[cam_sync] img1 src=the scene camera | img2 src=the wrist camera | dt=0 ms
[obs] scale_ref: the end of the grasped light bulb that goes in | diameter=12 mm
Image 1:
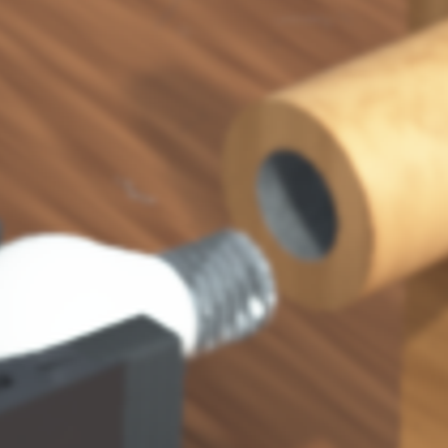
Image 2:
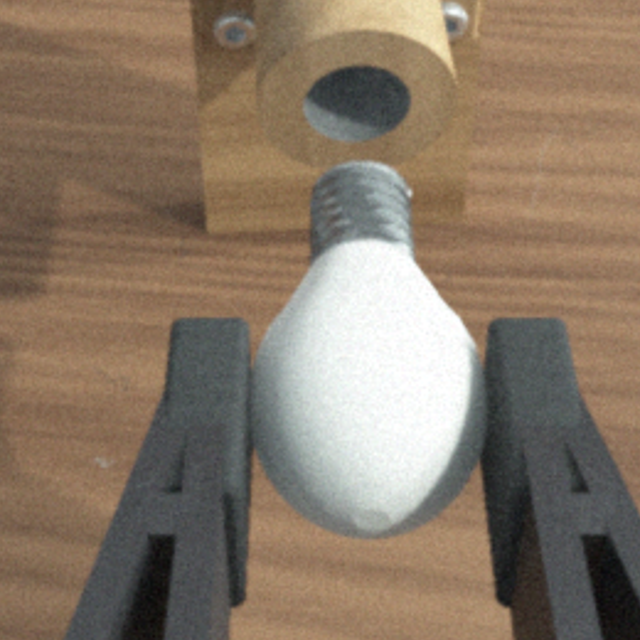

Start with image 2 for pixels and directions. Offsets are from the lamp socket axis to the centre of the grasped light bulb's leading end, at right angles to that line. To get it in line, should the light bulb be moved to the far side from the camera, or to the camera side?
To the camera side, 6.5 mm.

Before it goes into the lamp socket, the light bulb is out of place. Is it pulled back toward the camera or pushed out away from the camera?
Pushed out

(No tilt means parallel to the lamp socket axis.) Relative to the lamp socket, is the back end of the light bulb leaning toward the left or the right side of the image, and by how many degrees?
Toward the left side, 3 degrees

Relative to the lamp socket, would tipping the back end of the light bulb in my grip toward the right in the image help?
Yes

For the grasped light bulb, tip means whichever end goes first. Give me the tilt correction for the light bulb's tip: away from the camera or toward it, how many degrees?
Toward the camera, 3°

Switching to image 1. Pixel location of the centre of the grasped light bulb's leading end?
(242, 281)

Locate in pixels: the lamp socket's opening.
(297, 204)

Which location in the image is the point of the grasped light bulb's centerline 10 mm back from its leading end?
(171, 307)

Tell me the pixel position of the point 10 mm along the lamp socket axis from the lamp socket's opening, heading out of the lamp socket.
(230, 235)

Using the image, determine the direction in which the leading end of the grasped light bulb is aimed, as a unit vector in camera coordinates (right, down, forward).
[0.73, -0.21, 0.65]

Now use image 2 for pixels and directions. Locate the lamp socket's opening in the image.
(357, 104)

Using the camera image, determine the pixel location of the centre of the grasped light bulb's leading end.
(360, 193)

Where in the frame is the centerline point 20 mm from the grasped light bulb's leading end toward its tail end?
(365, 343)

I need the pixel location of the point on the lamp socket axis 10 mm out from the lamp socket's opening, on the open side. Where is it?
(364, 169)

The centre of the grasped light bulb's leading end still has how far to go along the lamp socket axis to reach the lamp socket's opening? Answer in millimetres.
7.9 mm

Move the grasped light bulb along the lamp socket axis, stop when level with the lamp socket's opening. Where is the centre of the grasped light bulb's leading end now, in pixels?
(354, 141)

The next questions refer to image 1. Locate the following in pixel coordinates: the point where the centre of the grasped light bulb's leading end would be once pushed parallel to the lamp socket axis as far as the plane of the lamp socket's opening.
(294, 256)
